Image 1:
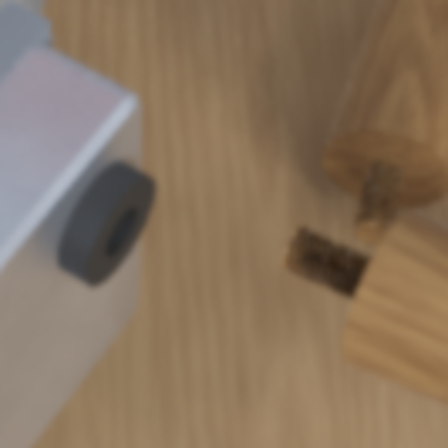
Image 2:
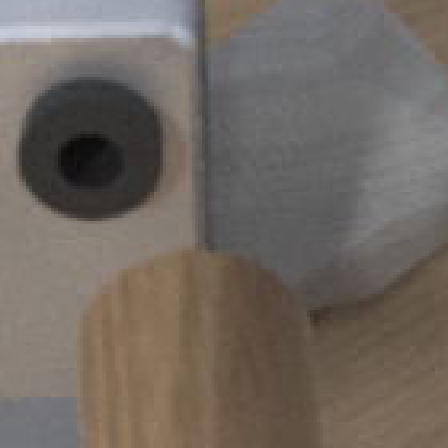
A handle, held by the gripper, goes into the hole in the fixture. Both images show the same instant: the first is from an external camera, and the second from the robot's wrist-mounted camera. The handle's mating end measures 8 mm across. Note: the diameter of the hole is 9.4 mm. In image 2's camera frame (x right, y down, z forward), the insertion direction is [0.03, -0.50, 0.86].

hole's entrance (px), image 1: [121, 232]
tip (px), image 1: [292, 246]
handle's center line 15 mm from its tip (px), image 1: [374, 284]
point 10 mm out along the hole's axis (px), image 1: [172, 261]
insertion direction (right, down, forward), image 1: [-0.82, -0.44, 0.35]
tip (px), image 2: [188, 271]
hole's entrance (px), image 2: [90, 161]
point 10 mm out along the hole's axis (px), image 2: [86, 203]
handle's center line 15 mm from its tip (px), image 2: [194, 344]
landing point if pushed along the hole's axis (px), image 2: [186, 162]
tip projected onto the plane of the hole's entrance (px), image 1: [167, 177]
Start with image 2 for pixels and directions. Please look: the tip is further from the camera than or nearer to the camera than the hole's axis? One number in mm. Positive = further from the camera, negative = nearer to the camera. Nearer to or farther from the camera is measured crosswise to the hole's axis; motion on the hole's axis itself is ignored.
-0.6
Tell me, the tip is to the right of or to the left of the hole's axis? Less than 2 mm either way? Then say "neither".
right
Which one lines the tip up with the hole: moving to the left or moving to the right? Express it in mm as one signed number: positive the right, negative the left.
-13.6
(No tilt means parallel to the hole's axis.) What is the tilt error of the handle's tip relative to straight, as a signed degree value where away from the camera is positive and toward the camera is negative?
+5.5°
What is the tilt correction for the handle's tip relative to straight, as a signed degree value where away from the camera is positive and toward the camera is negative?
-5.5°
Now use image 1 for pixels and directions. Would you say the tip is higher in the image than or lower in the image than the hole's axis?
higher
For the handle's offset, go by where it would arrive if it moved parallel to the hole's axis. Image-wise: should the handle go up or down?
Down
